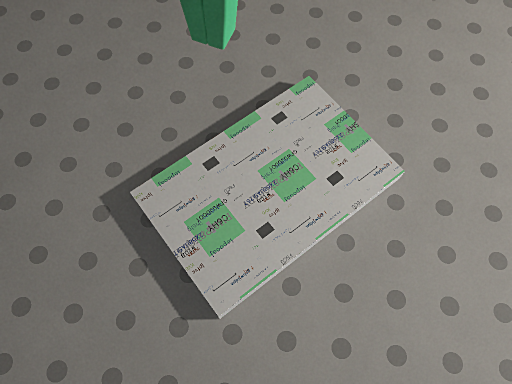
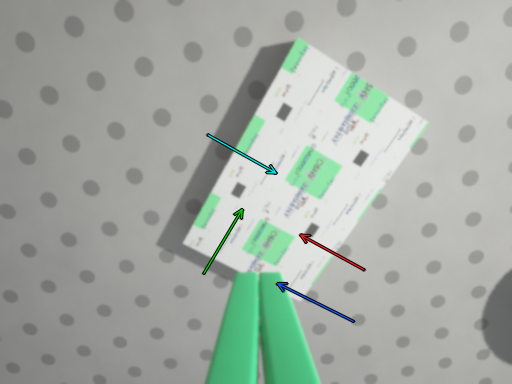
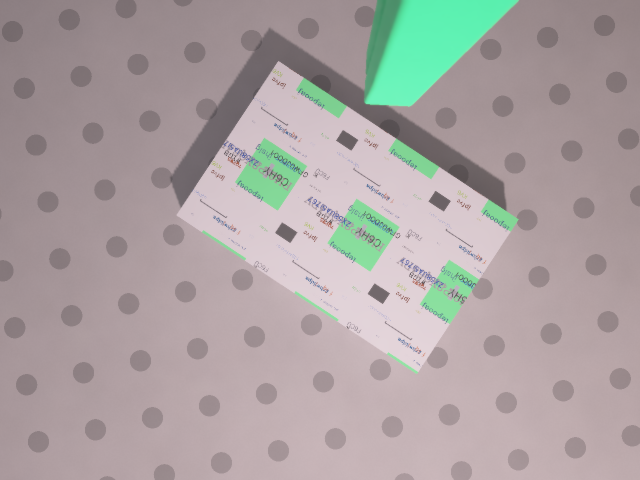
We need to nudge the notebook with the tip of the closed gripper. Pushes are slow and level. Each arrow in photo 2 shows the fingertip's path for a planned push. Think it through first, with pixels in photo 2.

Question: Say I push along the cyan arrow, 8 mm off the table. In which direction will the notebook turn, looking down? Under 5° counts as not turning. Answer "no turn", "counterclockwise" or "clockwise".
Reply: Center of mass: (298, 183)
Path: (207, 134) to (275, 172)
Looking along the push, its line passes 1 mm right of the center of mass.
That leaves almost no lever to turn it.
Answer: no turn
